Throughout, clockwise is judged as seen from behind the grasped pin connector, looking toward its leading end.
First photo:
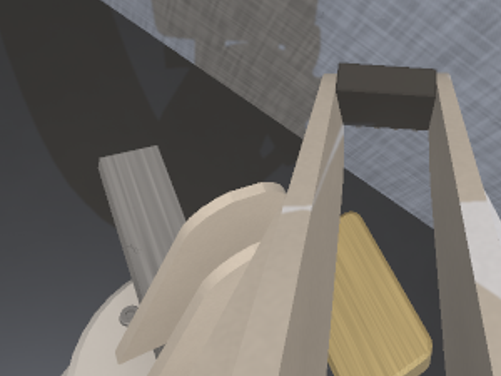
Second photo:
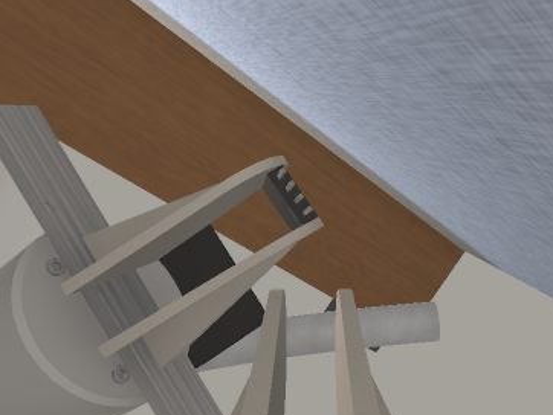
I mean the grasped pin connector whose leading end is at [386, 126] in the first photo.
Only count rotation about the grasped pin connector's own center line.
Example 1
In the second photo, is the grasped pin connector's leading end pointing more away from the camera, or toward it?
Toward
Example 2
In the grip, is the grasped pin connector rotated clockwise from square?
Yes
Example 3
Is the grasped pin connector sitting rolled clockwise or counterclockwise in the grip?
Clockwise
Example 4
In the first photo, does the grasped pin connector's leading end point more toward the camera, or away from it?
Away
